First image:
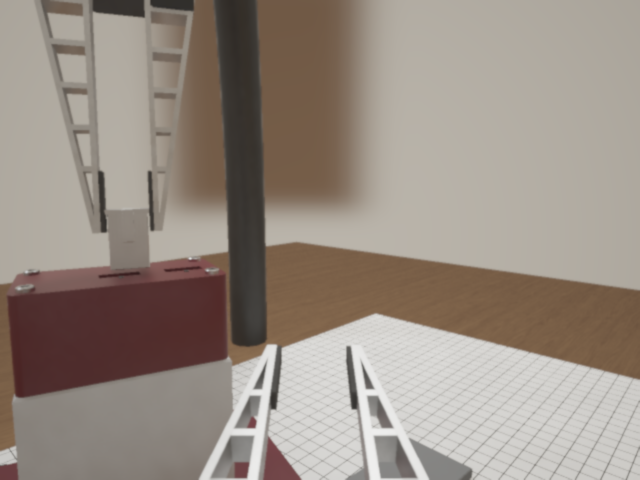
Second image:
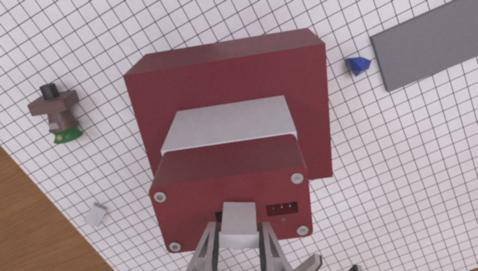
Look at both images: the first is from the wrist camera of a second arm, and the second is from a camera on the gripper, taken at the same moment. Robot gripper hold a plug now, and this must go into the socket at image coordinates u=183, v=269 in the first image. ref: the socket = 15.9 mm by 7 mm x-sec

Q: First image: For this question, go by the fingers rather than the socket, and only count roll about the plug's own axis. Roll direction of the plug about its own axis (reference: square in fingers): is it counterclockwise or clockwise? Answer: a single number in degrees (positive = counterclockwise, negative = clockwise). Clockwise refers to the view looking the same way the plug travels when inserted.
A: 0
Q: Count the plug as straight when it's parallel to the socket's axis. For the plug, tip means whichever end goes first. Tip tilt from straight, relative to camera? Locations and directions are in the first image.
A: 2° toward the camera.
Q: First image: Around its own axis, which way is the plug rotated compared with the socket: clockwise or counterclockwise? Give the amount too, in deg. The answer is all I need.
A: Clockwise, 9°
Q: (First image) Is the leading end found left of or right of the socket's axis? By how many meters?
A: Left, 0.0214 m
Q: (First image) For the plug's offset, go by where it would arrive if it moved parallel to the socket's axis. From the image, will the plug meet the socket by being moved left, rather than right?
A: No
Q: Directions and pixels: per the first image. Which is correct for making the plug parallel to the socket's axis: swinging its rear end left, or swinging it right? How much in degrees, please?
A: Right, 1°
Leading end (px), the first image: x=130, y=267
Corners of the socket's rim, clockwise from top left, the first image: x=163, y=269, x=199, y=266, x=203, y=268, x=166, y=272
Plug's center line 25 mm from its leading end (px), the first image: x=127, y=209
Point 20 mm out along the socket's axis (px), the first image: x=181, y=223
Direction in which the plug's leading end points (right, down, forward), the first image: [0.02, 1.00, 0.10]
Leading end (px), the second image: x=239, y=207
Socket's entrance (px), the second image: x=282, y=209
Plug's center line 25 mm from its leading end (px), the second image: x=238, y=241
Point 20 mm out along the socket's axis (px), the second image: x=287, y=236
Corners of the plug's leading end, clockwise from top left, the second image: x=223, y=201, x=255, y=202, x=255, y=213, x=223, y=213
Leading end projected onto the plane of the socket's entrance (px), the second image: x=239, y=205
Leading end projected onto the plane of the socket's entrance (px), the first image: x=131, y=271
